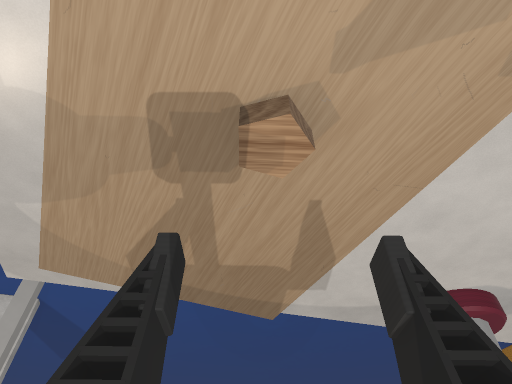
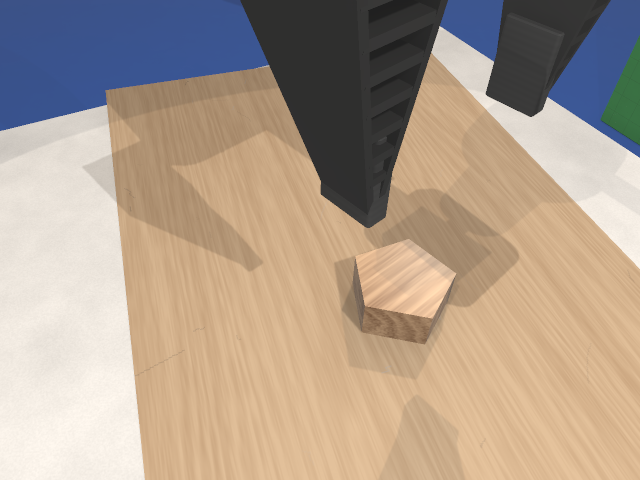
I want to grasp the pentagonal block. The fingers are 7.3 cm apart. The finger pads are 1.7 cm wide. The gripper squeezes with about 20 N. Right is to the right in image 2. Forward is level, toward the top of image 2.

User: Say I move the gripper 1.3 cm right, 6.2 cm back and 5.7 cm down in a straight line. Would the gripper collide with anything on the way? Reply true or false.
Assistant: false
